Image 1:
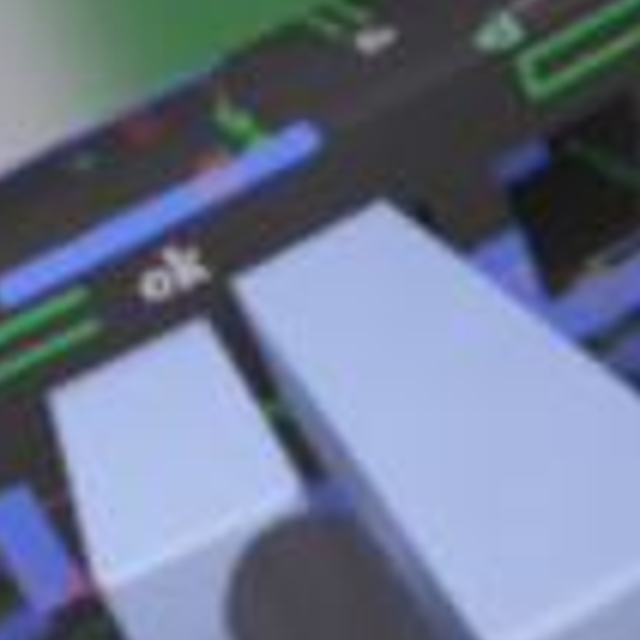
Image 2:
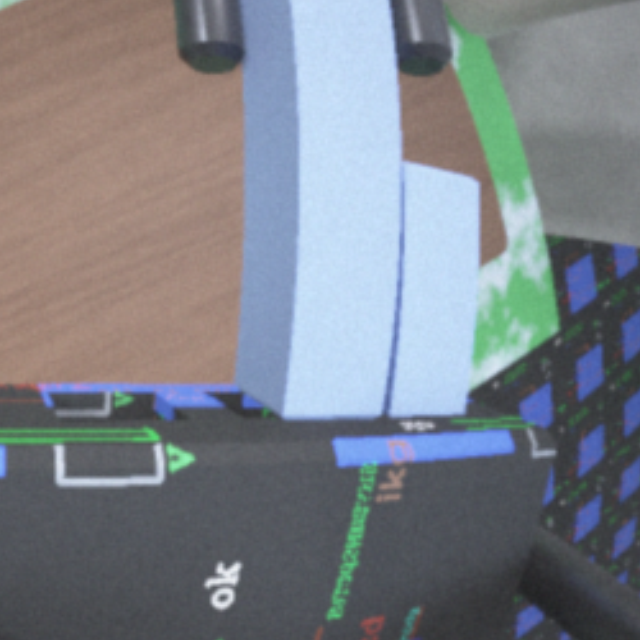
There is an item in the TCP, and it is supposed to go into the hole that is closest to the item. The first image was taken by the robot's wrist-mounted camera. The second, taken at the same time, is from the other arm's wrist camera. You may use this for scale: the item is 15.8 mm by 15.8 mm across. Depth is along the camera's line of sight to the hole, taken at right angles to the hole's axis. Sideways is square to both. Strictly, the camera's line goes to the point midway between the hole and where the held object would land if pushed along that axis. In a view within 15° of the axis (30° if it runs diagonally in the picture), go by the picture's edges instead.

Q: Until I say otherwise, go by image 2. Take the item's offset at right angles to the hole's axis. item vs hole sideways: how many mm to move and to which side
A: 4.6 mm, left

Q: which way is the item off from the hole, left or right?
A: right

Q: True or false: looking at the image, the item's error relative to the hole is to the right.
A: True

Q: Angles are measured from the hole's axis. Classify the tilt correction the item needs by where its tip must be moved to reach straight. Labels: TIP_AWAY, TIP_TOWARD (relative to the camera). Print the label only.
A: TIP_TOWARD
